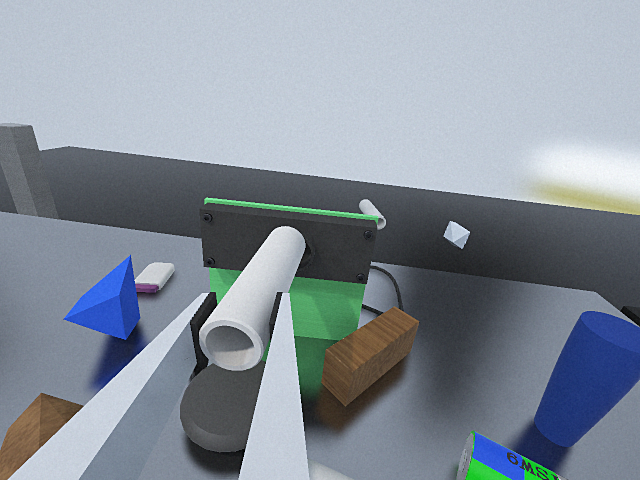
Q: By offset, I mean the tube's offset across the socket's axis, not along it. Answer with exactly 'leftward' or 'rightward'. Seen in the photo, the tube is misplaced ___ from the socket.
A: leftward

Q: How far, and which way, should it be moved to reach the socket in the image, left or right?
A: 5.9 mm right

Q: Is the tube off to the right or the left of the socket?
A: It's off to the left.

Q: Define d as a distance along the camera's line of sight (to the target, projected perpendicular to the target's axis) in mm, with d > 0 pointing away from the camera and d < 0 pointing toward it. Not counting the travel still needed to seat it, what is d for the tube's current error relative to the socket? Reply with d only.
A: -12.7

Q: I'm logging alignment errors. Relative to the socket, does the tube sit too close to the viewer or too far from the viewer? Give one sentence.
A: It sits too close to the viewer.

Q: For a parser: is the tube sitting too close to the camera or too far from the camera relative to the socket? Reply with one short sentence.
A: It is too close to the camera.

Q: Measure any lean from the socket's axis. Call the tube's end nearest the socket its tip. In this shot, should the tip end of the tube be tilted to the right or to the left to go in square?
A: It should be tilted to the left.

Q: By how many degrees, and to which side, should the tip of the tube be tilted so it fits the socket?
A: 5° to the left

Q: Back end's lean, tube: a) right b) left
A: b
